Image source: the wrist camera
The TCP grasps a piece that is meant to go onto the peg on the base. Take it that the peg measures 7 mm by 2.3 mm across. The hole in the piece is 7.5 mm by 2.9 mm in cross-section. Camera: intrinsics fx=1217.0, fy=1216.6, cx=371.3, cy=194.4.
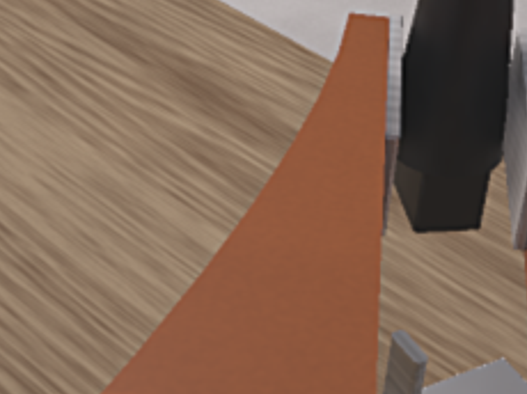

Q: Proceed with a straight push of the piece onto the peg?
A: No. Twist the piece 19° anticlockwise, as seen from its rear end. Then slide it straight on.
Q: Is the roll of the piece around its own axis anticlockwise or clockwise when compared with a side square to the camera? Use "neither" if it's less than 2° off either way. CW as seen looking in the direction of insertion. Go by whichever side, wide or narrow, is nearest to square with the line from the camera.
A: Anticlockwise
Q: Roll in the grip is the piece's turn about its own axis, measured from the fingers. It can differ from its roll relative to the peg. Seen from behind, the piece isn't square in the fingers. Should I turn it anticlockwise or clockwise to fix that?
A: clockwise
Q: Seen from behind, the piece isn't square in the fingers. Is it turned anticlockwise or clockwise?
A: anticlockwise
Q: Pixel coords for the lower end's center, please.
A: (433, 201)
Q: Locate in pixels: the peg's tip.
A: (409, 346)
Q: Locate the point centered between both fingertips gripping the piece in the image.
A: (452, 67)
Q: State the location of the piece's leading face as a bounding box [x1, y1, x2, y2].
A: [388, 170, 481, 235]
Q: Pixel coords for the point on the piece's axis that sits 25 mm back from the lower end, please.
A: (462, 29)
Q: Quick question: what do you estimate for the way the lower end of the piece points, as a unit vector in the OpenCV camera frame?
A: [-0.10, 0.81, 0.57]
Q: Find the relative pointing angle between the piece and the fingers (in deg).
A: 90°
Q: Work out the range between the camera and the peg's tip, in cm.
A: 17.3 cm
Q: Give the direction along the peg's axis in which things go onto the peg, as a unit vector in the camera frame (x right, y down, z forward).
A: [-0.11, 0.81, 0.57]
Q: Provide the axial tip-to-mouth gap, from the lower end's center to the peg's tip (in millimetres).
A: 25.0 mm
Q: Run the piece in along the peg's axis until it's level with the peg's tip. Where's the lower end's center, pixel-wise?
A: (409, 345)
